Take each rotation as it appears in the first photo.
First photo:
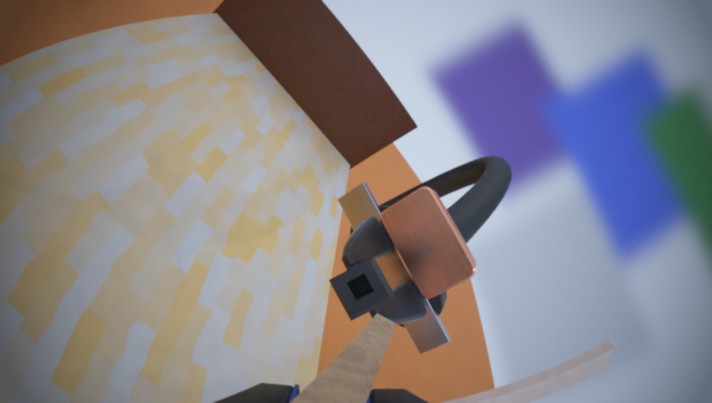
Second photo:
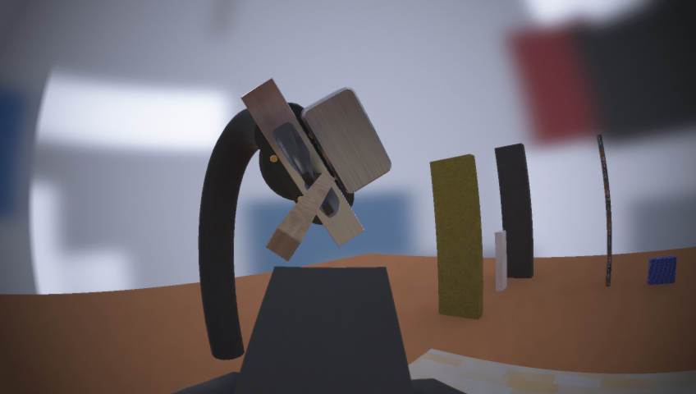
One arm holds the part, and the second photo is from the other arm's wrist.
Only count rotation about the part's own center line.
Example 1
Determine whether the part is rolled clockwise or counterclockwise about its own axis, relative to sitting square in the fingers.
Clockwise
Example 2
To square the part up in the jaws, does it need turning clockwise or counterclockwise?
Counterclockwise
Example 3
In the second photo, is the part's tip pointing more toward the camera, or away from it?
Toward
